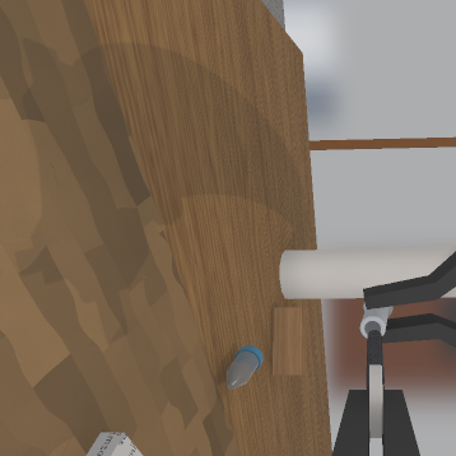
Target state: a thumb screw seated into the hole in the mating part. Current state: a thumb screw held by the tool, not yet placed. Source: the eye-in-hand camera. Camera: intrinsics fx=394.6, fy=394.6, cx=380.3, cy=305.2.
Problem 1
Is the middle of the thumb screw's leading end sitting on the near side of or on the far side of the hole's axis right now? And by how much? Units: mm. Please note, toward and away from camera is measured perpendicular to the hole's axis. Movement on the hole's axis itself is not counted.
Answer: 1 mm to the near side
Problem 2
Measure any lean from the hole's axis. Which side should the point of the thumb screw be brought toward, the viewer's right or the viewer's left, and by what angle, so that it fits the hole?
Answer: The viewer's right, 6°
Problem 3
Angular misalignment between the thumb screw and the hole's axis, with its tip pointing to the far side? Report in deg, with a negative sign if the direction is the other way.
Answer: 0
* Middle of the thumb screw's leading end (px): (374, 336)
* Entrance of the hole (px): (372, 328)
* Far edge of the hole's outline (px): (370, 336)
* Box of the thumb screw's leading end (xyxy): [367, 329, 381, 342]
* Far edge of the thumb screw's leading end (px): (372, 342)
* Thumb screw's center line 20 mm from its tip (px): (375, 364)
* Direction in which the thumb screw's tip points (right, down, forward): [-0.02, -0.34, 0.94]
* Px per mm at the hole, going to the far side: 2.6
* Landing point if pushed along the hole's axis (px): (376, 327)
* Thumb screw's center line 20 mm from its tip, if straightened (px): (368, 362)
